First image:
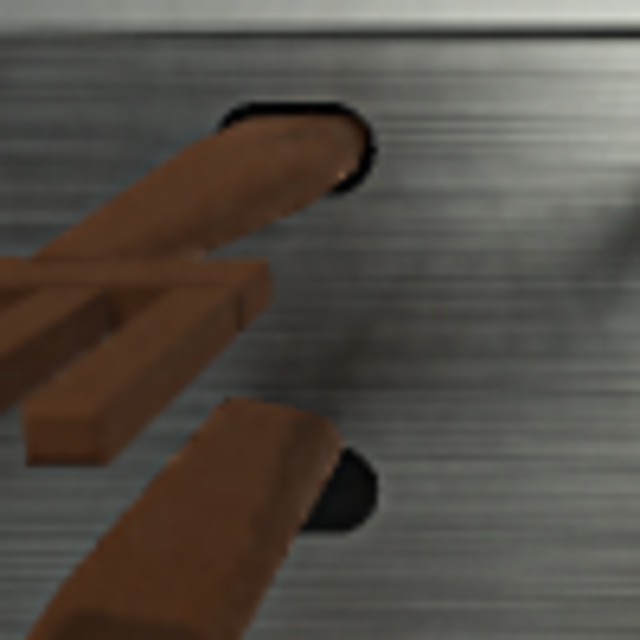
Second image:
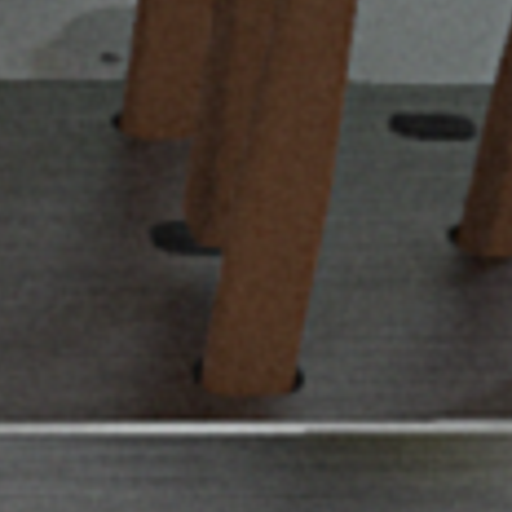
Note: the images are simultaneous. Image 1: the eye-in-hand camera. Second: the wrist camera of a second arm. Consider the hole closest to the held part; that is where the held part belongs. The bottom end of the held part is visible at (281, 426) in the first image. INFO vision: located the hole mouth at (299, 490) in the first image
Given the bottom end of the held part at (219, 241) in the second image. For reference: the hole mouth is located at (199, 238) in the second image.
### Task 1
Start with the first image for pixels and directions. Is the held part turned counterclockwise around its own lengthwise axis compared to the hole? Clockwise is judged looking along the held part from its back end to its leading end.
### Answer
No

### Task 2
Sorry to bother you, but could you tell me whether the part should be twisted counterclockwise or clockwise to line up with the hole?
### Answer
Counterclockwise

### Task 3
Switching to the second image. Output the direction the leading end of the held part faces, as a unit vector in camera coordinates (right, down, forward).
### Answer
[-0.05, 0.85, 0.52]

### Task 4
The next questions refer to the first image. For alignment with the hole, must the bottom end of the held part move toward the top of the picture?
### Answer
No

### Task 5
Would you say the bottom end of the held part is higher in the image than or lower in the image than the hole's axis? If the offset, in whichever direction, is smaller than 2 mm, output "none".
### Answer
Higher

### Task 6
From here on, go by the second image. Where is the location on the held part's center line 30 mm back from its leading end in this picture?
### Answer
(256, 25)

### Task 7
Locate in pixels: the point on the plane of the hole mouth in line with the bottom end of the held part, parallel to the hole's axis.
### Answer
(215, 265)

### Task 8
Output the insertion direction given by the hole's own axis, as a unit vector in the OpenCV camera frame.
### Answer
[-0.05, 0.85, 0.52]

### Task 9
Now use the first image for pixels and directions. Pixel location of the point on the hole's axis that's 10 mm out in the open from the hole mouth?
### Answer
(283, 517)

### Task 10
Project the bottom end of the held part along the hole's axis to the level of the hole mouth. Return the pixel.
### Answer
(287, 418)

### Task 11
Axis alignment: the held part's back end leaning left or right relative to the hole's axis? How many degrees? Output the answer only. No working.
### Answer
0.0°

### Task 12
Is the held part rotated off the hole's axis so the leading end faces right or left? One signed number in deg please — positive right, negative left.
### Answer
0.0

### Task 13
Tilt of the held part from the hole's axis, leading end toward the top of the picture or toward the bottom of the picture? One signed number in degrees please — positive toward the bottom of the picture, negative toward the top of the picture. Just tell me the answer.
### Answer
0.0

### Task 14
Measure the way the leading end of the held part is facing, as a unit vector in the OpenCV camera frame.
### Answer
[0.03, -0.14, 0.99]

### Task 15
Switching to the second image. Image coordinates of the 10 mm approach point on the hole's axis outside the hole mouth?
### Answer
(210, 171)

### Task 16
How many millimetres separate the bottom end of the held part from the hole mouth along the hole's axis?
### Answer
3.6 mm
